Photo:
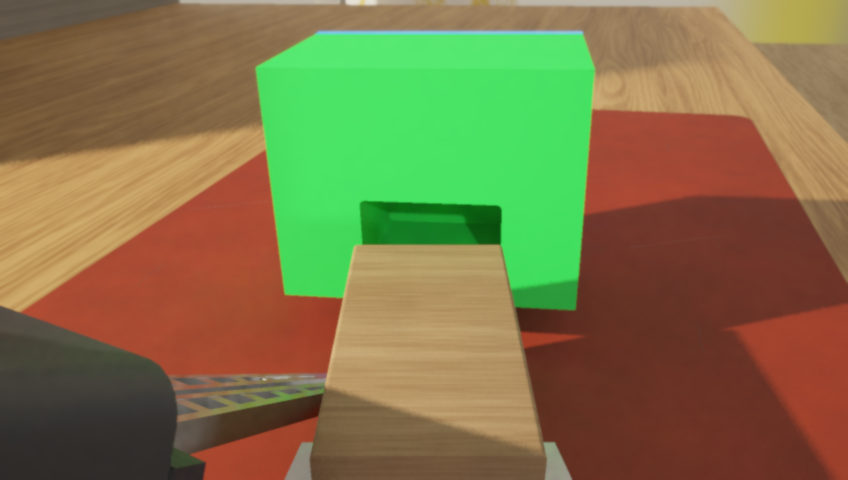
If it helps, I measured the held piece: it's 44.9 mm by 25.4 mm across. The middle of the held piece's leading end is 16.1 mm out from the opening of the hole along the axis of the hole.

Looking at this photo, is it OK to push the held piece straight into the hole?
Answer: Not yet. Tilt the held piece's back end 8 degrees to the left, pivoting on its tip. Shift the held piece 3.2 mm to the left and 5.7 mm nearer to the camera. Then slide it straight in.
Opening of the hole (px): (430, 240)
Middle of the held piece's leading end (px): (428, 281)
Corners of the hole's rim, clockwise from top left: (359, 200), (502, 205), (500, 279), (364, 273)
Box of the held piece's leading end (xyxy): [353, 244, 502, 316]
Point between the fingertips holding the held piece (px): (428, 452)
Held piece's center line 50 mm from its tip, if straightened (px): (398, 378)
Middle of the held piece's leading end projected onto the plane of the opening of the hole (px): (435, 258)
